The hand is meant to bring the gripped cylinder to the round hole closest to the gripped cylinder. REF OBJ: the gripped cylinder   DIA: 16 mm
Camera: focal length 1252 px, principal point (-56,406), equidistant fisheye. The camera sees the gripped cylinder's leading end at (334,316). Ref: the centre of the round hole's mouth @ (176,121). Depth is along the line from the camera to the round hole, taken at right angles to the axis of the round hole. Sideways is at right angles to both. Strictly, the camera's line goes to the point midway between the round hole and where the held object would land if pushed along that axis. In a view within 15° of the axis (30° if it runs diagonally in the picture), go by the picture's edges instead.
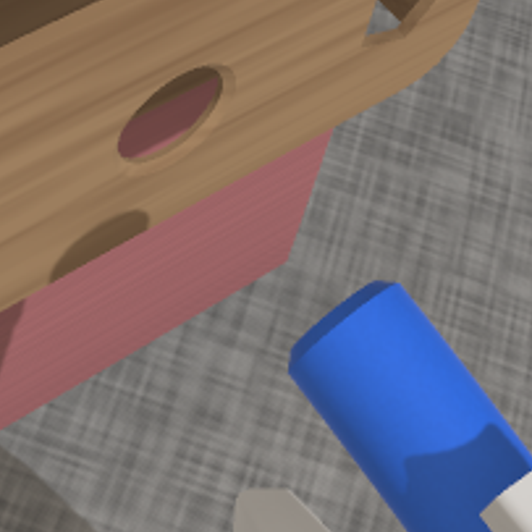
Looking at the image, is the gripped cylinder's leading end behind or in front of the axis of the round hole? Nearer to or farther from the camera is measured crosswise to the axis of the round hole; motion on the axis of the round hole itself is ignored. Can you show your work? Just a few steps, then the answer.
Tip at (334,316), round hole at (176,121)
Gap along the axis ≈ 33.2 mm
Pushed straight in, it lands at (158,110)
Its miss has a component of 20.2 px toward the viewer
Scale that way ≈ 3.7 px/mm
Offset = 20.2 / 3.7 = 5.5 mm
Final answer: In front

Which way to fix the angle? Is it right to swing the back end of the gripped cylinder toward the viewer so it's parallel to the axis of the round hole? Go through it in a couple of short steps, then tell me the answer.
If it were straight, the gripped cylinder would be seen about 75° from end-on
It's seen about 84° from end-on
Its back end leans 84 - 75 = 9° away from the viewer, so its tip points toward the viewer
Final answer: Yes

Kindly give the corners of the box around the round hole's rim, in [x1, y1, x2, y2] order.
[122, 72, 227, 168]

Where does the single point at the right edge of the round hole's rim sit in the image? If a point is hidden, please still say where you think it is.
(224,78)

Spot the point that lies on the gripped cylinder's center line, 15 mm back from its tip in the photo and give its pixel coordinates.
(417,424)

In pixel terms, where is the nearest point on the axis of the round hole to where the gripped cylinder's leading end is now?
(346,321)

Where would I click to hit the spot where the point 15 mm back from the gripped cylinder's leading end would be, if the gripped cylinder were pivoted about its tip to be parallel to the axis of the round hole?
(418,421)

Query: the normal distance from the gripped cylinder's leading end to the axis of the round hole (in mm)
5.5 mm
